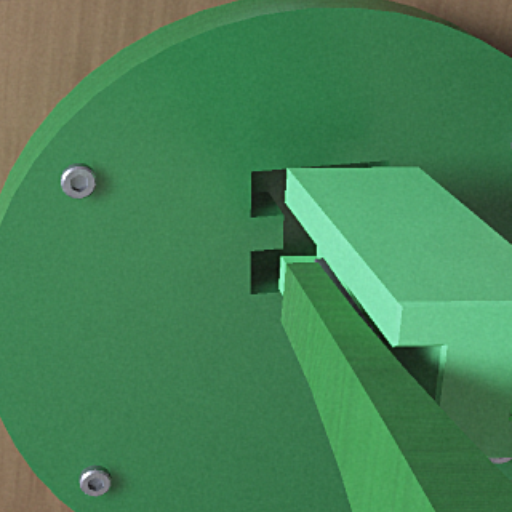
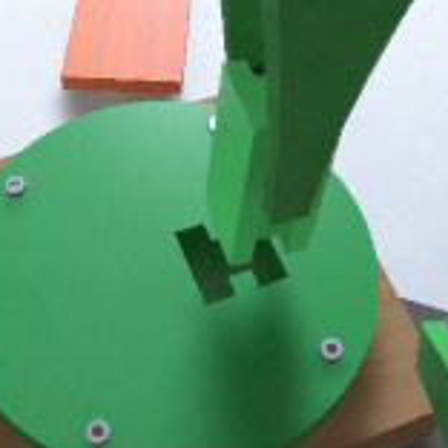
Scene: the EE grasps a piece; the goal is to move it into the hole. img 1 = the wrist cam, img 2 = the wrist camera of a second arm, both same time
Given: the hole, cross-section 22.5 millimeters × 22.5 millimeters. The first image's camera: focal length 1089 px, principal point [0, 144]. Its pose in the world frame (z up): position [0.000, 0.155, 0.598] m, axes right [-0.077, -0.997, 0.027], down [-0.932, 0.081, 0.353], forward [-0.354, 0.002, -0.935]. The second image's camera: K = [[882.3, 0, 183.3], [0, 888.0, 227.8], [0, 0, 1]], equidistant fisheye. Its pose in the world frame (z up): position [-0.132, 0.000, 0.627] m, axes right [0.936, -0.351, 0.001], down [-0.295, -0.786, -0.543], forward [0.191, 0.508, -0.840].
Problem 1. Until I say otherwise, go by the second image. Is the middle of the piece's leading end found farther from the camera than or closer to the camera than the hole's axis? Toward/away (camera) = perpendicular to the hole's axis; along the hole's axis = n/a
Farther
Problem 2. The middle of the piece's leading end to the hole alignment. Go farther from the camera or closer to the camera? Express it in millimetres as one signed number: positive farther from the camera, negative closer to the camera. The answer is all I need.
-2
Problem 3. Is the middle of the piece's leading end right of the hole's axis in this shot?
Yes
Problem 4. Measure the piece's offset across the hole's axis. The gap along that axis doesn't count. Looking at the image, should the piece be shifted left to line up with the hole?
Yes
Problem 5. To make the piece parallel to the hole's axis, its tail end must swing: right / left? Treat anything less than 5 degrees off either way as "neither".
neither
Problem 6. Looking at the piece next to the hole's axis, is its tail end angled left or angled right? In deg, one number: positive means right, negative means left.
3
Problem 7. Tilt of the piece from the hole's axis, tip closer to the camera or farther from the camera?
Closer
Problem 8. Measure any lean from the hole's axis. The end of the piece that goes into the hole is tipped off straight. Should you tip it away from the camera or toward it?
away
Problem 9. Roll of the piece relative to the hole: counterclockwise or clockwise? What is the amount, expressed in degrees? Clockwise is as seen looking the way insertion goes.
4 degrees clockwise
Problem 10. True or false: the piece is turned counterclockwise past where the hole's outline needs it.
False
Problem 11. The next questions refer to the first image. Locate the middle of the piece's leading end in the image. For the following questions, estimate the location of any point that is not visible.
[346, 227]
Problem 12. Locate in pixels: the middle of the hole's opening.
[318, 228]
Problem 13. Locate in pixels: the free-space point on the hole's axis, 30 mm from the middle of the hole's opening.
[383, 320]
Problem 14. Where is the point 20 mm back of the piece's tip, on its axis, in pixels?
[392, 281]
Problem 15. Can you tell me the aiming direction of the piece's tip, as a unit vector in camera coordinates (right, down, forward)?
[0.00, -0.29, 0.96]
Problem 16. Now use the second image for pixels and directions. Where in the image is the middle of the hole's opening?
[230, 254]
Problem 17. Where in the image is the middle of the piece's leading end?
[255, 225]
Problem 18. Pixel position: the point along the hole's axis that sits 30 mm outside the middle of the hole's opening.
[236, 184]
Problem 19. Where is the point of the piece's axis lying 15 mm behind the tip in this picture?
[263, 187]
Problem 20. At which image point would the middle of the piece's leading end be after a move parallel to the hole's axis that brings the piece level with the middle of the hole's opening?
[251, 250]
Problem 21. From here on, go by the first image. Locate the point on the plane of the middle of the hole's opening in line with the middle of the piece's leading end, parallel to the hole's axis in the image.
[323, 198]
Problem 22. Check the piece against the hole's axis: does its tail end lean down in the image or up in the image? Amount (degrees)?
4 degrees up
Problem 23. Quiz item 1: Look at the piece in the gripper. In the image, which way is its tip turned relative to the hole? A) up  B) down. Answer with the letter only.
B
